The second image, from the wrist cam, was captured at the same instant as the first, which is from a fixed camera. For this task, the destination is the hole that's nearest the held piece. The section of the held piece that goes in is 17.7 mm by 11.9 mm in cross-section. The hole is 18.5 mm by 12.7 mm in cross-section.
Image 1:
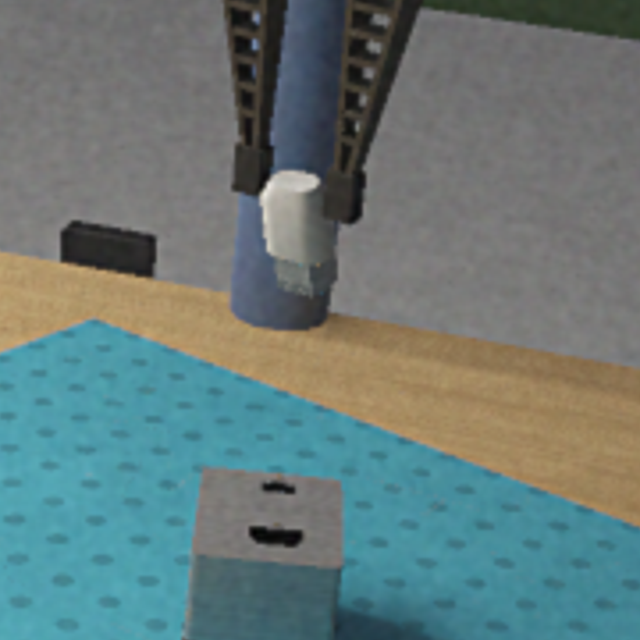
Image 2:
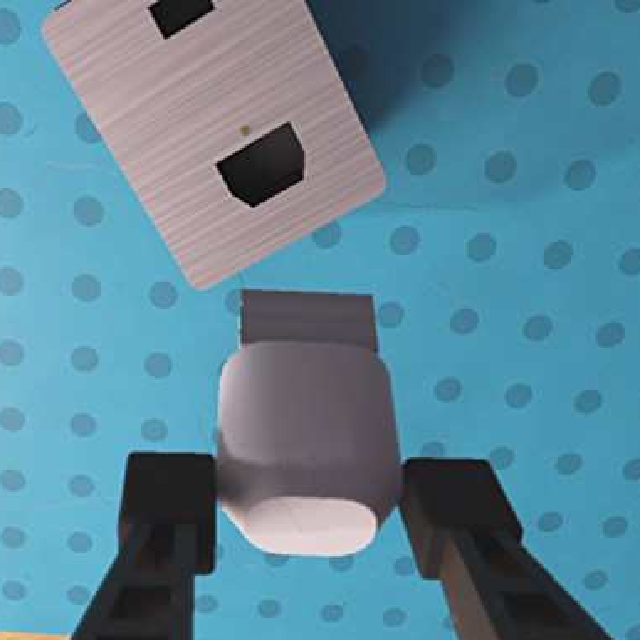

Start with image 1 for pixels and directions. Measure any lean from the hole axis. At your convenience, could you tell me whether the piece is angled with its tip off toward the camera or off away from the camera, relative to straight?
Away

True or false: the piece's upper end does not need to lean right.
false

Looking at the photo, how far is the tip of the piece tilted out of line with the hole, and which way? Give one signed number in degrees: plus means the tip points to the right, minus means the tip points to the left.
10°

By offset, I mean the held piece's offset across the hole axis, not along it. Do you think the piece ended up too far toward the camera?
Yes

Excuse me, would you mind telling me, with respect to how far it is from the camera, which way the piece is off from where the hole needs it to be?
Too near the camera

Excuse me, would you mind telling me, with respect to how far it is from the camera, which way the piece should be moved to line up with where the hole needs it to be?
Farther from the camera

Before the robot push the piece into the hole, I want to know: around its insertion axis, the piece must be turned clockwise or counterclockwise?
Counterclockwise
